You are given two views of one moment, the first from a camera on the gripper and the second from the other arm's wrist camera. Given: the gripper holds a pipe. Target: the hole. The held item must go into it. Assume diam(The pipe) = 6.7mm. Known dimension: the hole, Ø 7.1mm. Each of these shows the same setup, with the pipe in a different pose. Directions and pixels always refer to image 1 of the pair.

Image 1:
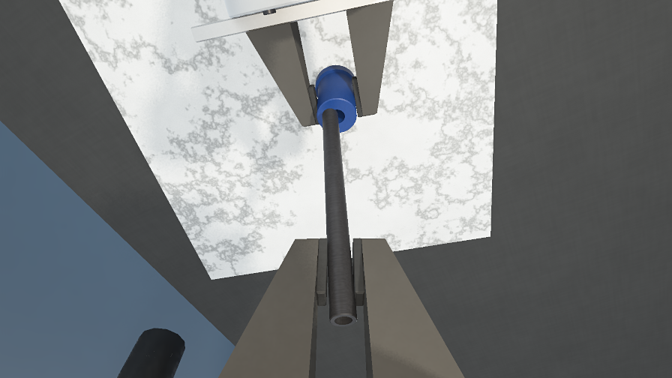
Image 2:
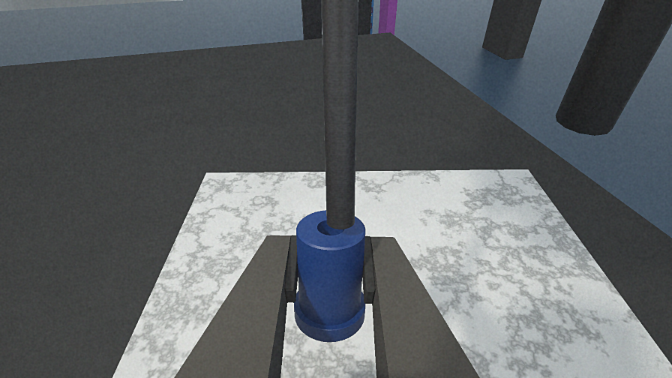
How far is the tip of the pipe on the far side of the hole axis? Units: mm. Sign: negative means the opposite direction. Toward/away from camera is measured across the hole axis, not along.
-3

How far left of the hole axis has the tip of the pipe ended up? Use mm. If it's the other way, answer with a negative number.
3

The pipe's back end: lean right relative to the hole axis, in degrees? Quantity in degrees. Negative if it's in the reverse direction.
1.9

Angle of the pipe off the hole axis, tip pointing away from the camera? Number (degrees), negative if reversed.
-1.3
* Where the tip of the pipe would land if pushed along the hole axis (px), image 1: (330, 110)

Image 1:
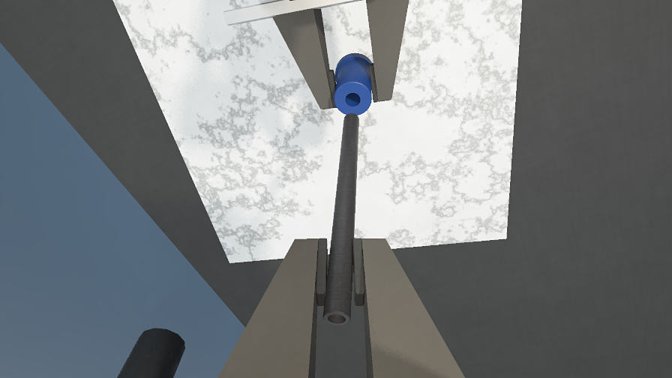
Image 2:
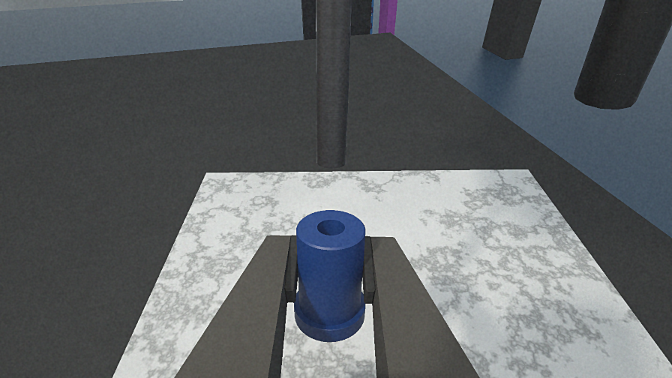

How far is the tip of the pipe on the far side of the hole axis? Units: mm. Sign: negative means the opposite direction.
0

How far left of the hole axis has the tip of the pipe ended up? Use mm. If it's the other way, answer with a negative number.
0

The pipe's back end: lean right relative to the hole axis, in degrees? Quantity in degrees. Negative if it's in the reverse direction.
0.1

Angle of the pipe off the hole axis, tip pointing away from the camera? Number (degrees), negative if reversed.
0.0
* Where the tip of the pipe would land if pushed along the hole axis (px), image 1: (353, 99)

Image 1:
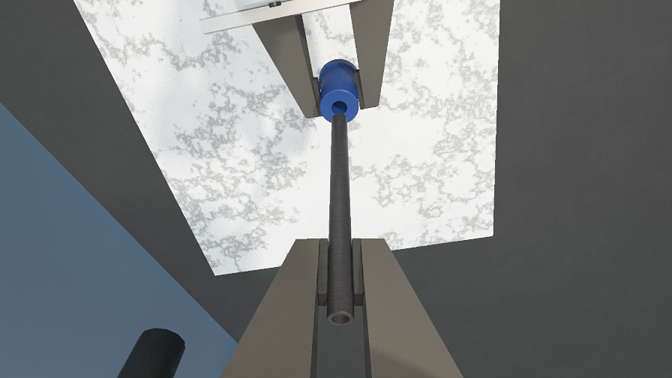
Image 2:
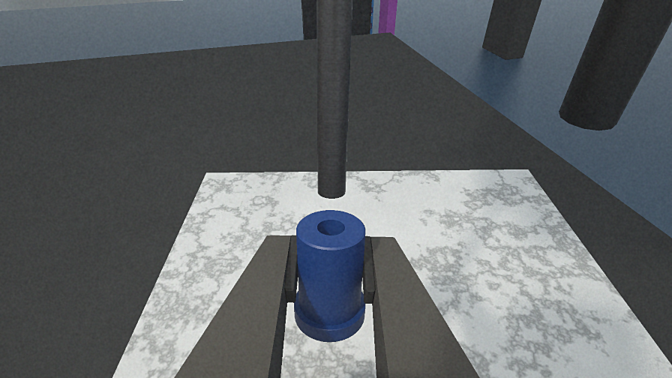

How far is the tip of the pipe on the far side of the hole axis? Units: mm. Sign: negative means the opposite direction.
0

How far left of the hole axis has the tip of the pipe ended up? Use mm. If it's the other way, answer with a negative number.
0

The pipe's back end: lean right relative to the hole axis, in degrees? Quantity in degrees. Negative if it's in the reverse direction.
0.0

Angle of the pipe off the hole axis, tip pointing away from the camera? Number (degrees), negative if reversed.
0.0
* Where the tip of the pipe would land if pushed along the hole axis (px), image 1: (339, 108)
